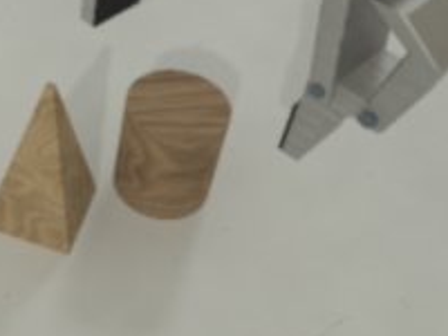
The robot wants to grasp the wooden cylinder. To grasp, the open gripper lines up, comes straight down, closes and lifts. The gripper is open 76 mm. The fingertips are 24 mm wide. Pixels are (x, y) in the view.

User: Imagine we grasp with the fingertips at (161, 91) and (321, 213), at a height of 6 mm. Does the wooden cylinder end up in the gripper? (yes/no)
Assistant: no
